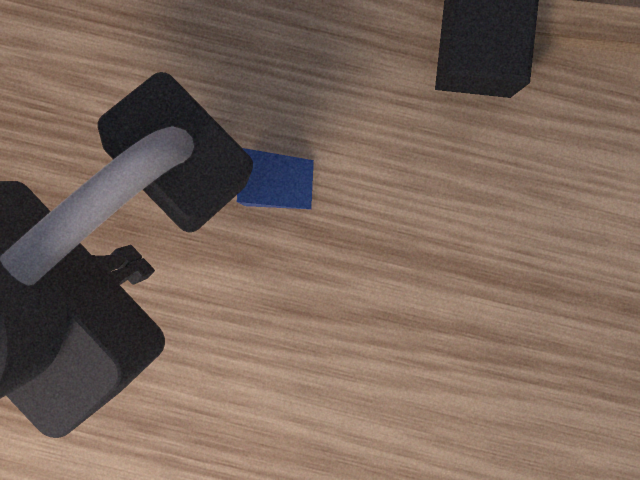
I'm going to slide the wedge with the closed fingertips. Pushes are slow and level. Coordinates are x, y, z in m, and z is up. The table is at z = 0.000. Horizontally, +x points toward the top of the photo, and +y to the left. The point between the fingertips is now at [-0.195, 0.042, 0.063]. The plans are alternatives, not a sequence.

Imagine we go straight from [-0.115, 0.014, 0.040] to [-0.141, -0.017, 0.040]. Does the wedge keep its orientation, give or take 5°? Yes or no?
Yes

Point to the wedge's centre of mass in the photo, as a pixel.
[267, 180]

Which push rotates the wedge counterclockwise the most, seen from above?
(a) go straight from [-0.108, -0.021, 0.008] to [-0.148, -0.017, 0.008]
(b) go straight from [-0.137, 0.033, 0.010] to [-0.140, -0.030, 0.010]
(a)

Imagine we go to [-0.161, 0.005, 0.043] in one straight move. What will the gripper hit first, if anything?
Nothing

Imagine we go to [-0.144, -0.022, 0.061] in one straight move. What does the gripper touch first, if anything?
Nothing

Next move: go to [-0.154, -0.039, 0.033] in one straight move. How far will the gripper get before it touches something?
About 0.066 m

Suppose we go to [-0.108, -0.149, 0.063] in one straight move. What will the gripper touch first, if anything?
Nothing
